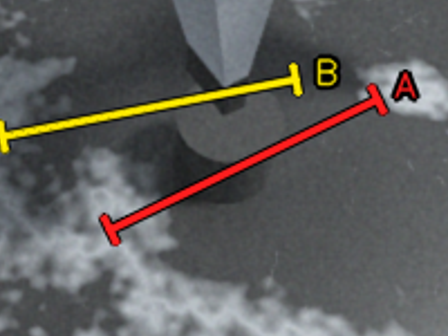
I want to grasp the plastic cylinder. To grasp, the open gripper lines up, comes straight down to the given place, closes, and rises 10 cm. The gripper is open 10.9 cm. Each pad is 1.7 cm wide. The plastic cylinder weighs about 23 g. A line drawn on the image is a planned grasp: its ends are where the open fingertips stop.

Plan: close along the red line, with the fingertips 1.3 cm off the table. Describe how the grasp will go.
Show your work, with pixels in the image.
Open fingertips: (110, 229) and (377, 99)
Way in: clear.
The fingers overlap it by 1.2 cm from their tips.
Width at the pads: 3.5 cm
Once gripped, the pads press on it about 10° from head-on.
Weight: about 23 g
Center of mass: (226, 140), 1.1 cm horizontally from the middle of where it's gripped
The pads can hold that.
Answer: It's held firmly, and lifts cleanly.
